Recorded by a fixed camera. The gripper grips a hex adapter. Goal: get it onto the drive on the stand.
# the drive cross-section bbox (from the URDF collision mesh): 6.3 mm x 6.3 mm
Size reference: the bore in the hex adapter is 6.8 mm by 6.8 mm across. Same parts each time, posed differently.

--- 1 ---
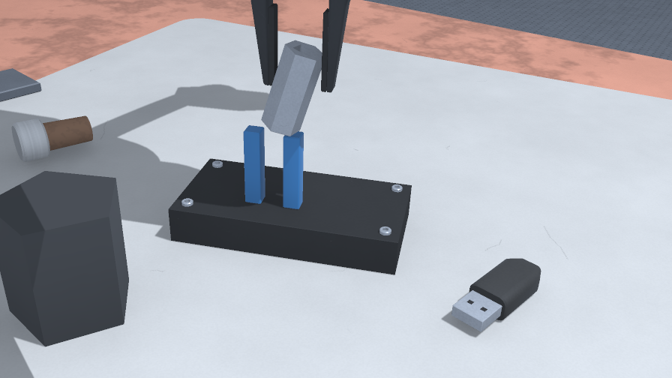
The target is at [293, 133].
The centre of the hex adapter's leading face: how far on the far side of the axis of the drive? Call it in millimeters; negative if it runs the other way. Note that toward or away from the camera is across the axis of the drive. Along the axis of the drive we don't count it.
-3

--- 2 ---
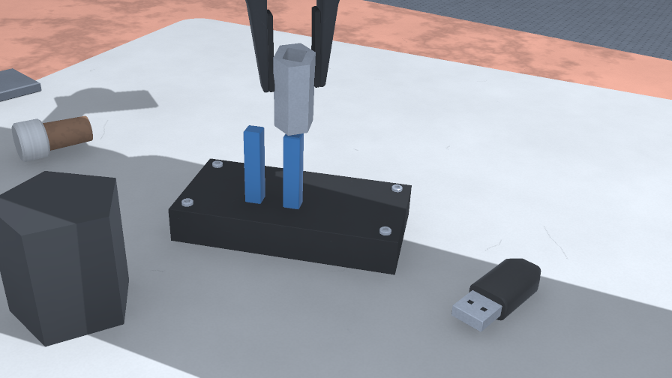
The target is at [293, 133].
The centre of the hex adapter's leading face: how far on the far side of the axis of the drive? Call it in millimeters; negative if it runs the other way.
0
